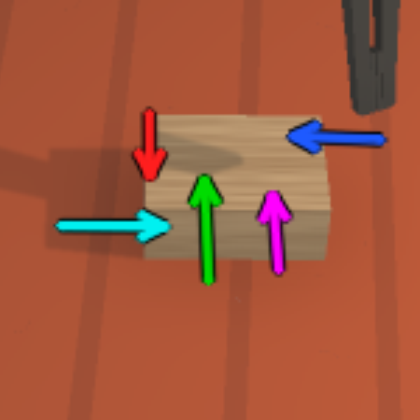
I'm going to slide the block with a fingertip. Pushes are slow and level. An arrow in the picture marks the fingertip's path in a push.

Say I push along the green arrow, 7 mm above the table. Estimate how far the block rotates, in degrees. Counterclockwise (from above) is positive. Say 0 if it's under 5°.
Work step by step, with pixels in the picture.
The push goes from (208, 280) to (204, 180).
In the picture, it goes mostly up.
The center of mass is at (233, 186). Projected to the push's height, it's at (232, 199).
The push's line passes left of the center of mass.
Pushing up, left of the center of mass, turns it clockwise.
Answer: -36
